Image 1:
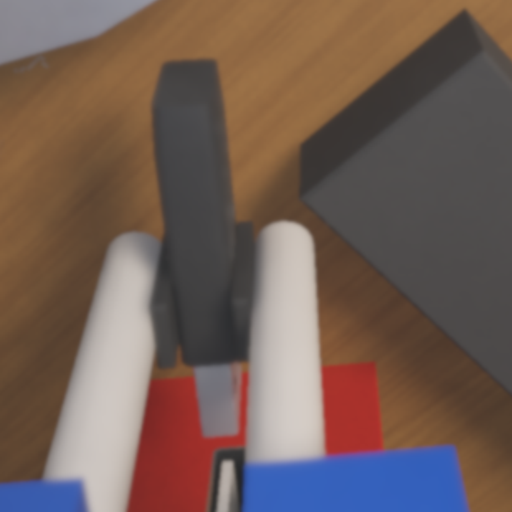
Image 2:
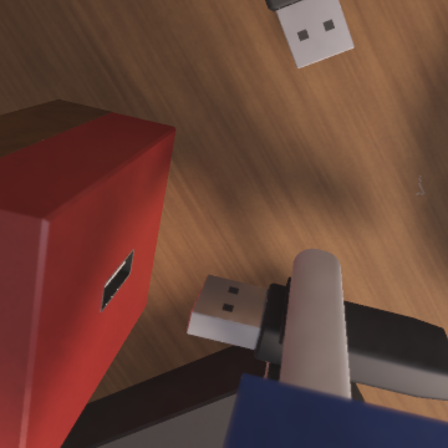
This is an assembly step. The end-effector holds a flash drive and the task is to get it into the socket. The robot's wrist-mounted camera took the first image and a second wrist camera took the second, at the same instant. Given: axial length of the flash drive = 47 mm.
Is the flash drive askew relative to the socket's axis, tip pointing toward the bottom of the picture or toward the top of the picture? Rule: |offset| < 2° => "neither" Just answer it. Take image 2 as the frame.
neither

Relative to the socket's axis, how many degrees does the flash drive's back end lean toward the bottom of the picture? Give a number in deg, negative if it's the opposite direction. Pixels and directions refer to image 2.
+1.5

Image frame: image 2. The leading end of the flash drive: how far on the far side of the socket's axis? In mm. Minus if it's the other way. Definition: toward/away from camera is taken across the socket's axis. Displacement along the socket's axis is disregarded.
0
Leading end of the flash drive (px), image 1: [222, 404]
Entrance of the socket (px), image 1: [230, 482]
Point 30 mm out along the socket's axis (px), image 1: [204, 305]
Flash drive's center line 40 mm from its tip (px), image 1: [191, 135]
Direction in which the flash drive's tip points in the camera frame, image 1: [0.02, 0.91, 0.42]
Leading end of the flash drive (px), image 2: [197, 301]
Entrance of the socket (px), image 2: [118, 278]
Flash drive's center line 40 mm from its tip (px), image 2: [410, 353]
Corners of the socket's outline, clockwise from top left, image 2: [133, 250], [129, 272], [101, 310], [104, 285]
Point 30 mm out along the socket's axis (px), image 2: [281, 313]
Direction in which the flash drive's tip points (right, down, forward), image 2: [-0.97, -0.25, -0.05]
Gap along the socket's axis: 15 mm
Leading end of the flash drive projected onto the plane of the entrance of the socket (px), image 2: [115, 284]
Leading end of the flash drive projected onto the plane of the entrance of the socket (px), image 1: [234, 486]
